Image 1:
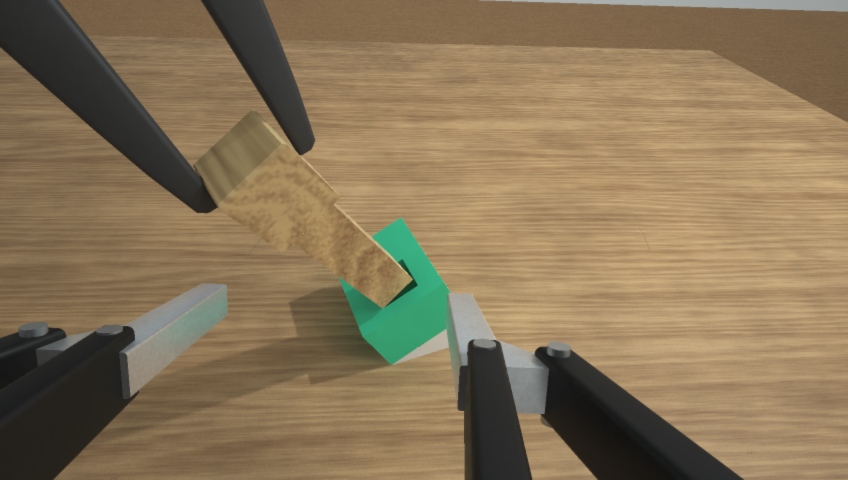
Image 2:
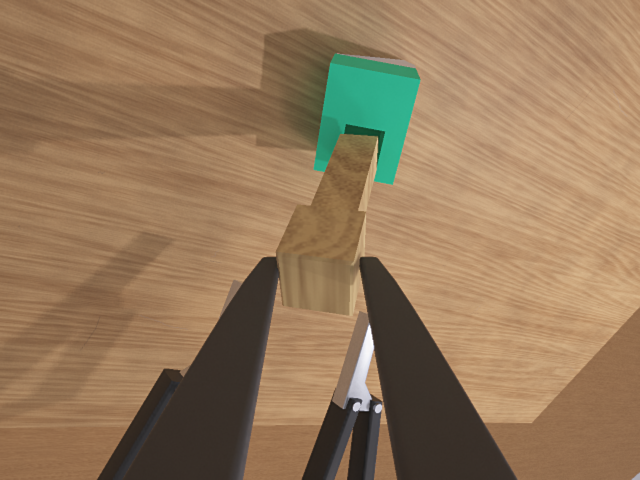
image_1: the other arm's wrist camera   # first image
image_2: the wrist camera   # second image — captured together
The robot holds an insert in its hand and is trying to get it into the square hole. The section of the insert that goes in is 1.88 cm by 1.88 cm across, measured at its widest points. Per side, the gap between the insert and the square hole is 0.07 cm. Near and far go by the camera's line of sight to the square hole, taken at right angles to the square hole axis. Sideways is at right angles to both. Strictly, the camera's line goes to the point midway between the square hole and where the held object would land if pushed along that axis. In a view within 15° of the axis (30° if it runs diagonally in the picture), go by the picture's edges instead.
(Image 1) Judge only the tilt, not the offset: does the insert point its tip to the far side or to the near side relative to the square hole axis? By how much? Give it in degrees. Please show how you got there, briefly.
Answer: If it were straight, the insert would be seen about 45° from end-on
It's seen about 37° from end-on
Its rear end leans 45 - 37 = 8° to the near side, so its tip points to the far side
So: far side, 8°
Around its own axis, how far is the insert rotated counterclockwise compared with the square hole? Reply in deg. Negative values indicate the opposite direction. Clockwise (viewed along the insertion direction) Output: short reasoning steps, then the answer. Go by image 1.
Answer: Across its tip, its midline runs from [372, 295] to [401, 266]
Matched to the square hole, that would run from [370, 293] to [403, 269]
So it's rolled about 9° counterclockwise
So: 9
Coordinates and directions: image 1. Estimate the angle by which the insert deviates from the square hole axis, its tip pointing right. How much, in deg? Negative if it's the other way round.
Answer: 7
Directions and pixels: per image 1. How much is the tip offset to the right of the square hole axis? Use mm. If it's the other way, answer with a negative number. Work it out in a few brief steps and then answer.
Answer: Tip at [386, 281], square hole at [392, 283]
Gap along the axis ≈ 4.7 mm
Pushed straight in, it lands at [391, 286]
Its miss has a component of 2.6 px left
Scale that way ≈ 2.15 px/mm
Offset = 2.6 / 2.15 = 1.2 mm
So: -1.2
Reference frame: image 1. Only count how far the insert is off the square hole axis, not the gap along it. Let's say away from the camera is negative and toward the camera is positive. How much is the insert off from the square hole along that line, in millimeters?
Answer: +1.3 mm
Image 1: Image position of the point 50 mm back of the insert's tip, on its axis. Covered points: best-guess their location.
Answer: [325, 229]
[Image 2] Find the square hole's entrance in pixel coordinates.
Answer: [361, 146]
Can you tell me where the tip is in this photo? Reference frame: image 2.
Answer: [358, 152]
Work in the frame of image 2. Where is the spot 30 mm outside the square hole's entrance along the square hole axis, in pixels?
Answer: [359, 168]
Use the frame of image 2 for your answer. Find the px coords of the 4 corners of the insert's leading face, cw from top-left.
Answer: [340, 133], [378, 136], [376, 170], [340, 166]
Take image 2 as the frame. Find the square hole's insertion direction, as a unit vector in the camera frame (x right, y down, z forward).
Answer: [0.11, -0.51, 0.85]
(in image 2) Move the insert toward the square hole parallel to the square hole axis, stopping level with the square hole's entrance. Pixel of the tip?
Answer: [358, 149]
